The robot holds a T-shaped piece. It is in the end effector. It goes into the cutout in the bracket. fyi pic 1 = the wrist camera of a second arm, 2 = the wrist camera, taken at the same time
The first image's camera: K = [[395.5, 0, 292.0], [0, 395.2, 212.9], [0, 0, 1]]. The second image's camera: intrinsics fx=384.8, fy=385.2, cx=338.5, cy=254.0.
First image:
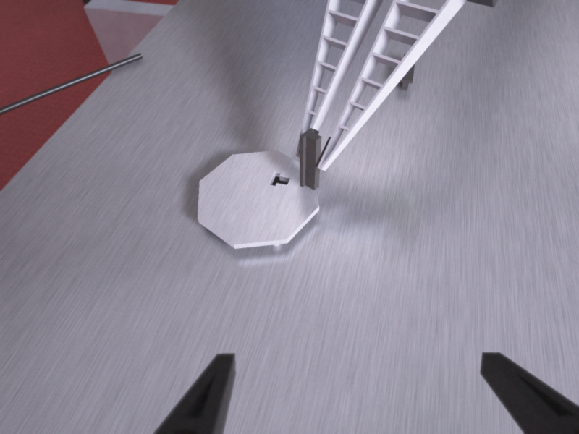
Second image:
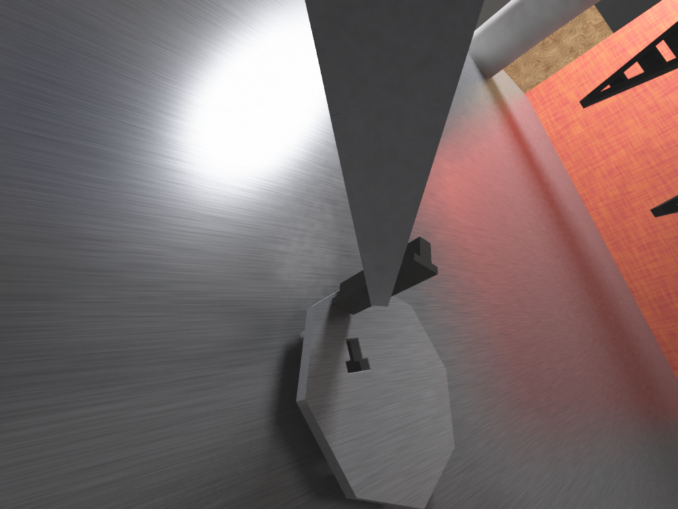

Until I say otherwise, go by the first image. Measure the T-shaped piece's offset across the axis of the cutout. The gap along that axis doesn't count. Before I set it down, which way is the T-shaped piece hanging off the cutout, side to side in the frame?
Right
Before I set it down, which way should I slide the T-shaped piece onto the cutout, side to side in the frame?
Left
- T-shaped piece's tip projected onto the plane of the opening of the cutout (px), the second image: (342, 298)
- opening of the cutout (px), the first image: (280, 179)
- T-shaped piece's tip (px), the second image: (343, 297)
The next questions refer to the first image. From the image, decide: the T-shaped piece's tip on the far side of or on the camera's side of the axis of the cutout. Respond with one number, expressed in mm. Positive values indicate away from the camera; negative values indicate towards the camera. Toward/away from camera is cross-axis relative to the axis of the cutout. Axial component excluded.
-6.3
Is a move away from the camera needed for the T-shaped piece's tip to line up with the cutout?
yes
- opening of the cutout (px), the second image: (355, 354)
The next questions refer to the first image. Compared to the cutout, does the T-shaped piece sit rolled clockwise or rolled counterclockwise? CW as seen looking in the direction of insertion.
clockwise
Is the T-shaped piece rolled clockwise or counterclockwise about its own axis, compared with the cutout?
clockwise
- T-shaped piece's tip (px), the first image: (310, 185)
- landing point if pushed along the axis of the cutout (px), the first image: (310, 185)
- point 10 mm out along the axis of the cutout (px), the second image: (377, 346)
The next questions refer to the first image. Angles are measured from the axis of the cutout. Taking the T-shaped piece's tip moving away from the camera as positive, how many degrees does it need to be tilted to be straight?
5.3°
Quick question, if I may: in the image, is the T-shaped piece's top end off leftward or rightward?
It is off 1.5° rightward.
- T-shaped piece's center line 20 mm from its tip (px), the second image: (382, 276)
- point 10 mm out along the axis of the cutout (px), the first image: (279, 169)
